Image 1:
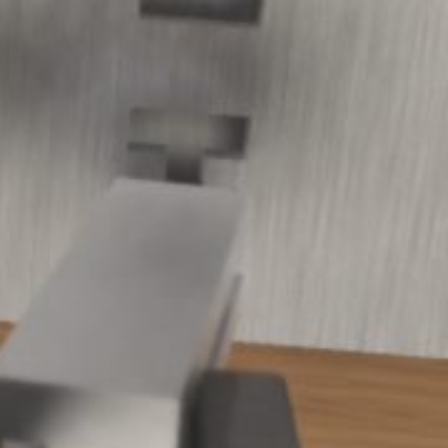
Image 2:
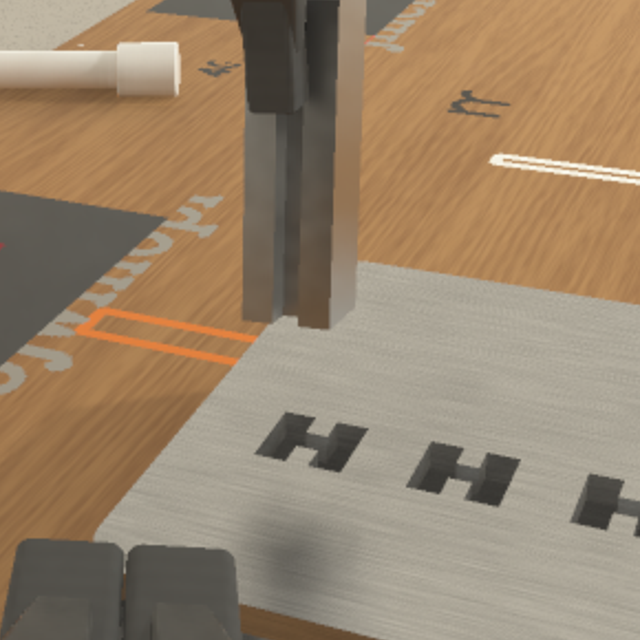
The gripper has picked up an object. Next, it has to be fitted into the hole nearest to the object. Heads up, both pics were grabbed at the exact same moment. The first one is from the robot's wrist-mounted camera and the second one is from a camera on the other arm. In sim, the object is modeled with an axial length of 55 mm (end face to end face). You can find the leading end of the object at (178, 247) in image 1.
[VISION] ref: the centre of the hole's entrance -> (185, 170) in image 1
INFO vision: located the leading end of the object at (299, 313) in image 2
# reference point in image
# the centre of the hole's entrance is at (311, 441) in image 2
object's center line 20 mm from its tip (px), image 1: (149, 311)
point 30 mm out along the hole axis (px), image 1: (196, 234)
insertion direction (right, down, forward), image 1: [0.01, -0.26, 0.96]
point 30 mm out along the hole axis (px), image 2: (315, 292)
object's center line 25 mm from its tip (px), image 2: (302, 173)
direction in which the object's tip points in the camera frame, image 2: [0.01, 0.95, 0.30]
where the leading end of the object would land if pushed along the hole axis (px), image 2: (297, 433)
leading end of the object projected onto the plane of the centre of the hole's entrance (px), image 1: (171, 193)
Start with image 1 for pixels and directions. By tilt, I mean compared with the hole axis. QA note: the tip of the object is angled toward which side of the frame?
Right
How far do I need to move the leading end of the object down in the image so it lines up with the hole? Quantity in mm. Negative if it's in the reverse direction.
-3
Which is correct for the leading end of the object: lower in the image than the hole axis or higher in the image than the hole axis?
lower
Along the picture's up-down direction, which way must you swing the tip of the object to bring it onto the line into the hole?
Downward
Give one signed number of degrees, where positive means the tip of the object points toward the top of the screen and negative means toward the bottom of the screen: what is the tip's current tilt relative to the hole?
2.4
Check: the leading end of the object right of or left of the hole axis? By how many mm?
2 mm left
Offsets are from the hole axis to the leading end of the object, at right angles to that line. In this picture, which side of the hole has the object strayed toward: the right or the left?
It has strayed toward the left.
